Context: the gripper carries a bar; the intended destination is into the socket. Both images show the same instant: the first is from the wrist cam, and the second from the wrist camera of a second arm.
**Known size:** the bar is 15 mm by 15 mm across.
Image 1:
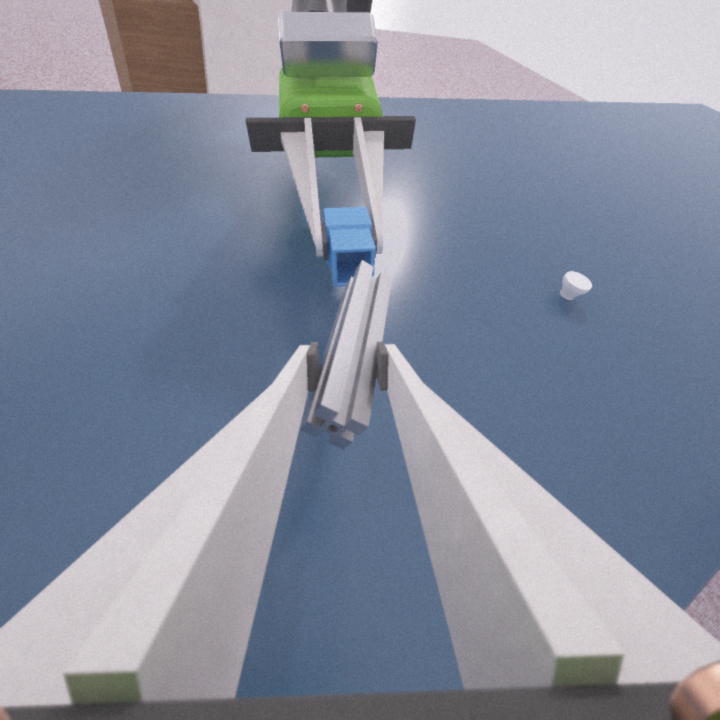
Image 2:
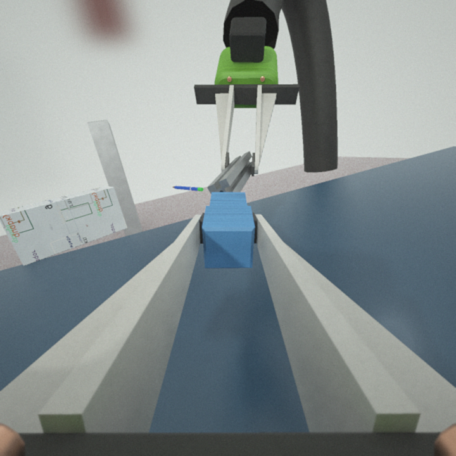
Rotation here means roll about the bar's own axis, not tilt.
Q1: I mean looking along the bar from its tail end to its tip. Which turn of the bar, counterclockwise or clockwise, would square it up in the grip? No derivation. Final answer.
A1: counterclockwise
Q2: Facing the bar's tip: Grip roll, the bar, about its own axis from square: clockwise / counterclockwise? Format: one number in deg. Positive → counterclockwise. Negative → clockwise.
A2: 29
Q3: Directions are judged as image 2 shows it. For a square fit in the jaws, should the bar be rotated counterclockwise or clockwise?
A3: clockwise
